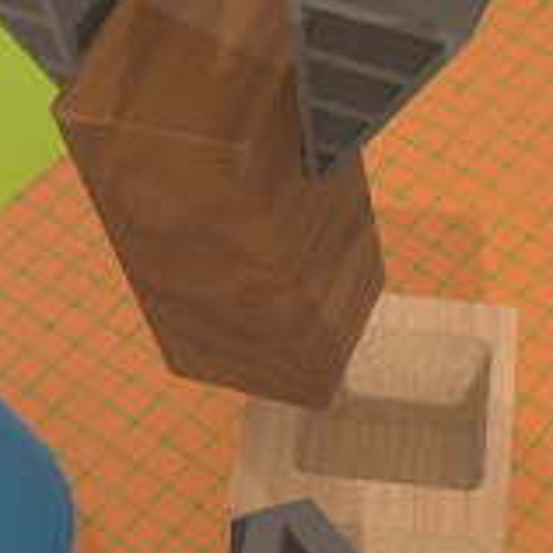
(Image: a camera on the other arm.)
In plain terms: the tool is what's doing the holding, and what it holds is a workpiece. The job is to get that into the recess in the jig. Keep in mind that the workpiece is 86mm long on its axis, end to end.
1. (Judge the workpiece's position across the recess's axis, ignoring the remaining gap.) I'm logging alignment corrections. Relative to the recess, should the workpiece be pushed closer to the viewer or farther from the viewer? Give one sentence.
It should be pushed closer to the viewer.
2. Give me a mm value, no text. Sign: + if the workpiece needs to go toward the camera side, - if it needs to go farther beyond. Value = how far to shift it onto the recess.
15.1
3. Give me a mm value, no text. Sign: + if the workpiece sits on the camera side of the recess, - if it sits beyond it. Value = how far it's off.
-15.1
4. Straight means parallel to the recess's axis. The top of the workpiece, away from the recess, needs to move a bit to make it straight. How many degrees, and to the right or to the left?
10° to the right
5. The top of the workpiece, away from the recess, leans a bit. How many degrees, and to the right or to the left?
10° to the left
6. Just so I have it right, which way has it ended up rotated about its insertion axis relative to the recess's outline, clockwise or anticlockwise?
Clockwise
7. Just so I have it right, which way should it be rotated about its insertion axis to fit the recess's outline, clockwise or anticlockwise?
Anticlockwise
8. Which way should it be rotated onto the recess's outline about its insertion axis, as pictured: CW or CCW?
CCW
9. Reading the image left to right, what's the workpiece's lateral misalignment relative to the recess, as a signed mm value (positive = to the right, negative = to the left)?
-29.0 mm
